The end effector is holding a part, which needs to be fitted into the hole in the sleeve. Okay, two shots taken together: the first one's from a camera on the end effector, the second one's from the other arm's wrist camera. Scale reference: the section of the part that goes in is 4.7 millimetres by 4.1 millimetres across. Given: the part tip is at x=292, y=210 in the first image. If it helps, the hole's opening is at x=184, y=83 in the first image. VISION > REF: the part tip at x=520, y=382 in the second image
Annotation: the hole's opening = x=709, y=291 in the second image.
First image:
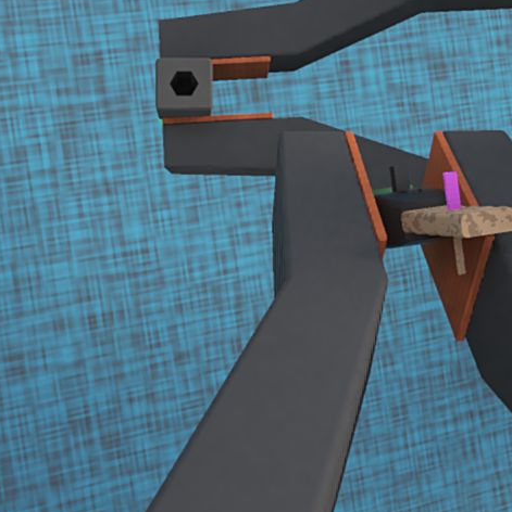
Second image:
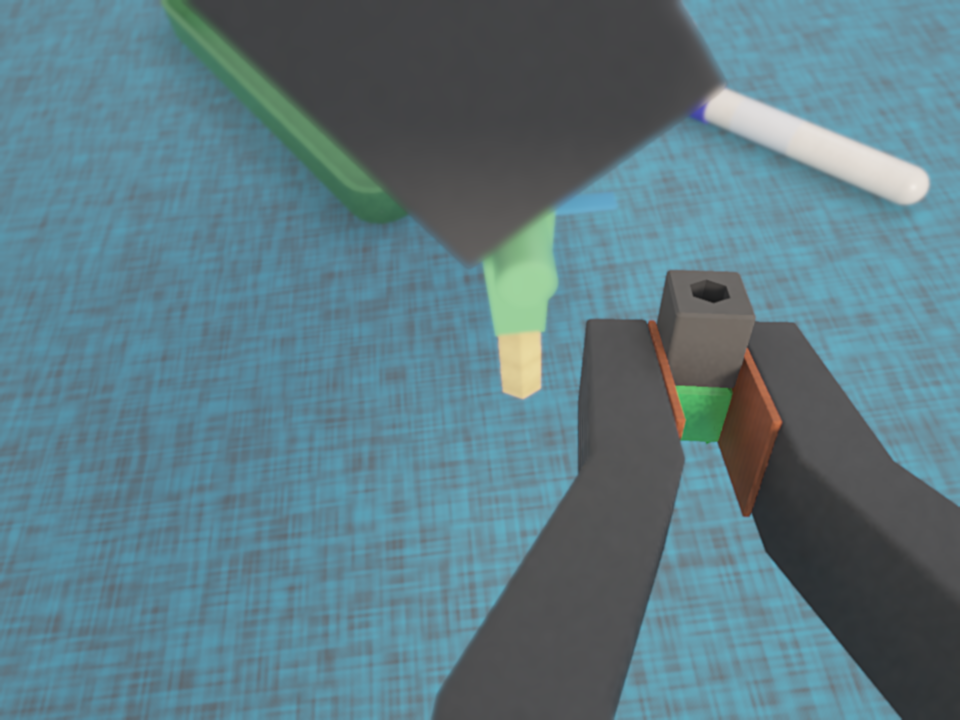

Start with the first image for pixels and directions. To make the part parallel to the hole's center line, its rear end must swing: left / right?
left
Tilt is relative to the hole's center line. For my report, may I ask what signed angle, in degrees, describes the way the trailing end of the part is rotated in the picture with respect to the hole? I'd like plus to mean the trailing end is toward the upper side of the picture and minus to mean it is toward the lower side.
-3°
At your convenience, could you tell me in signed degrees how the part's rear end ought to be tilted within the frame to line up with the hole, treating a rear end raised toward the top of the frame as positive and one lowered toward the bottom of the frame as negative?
+3°
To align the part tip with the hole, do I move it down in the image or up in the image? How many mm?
23.8 mm up
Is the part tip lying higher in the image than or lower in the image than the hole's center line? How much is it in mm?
23.8 mm lower
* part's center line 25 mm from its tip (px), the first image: x=345, y=214
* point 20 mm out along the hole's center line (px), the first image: x=183, y=58
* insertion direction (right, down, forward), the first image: [-0.01, 0.10, 1.00]
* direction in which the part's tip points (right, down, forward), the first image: [-0.20, 0.04, 0.98]
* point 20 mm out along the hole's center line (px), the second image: x=746, y=142
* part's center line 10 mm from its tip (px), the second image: x=518, y=321
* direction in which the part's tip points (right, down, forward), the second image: [0.07, 0.62, 0.78]
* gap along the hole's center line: 0.6 mm
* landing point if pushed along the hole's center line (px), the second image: x=520, y=385
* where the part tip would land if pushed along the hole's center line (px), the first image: x=291, y=211
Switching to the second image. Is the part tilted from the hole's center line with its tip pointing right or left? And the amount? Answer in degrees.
1° right
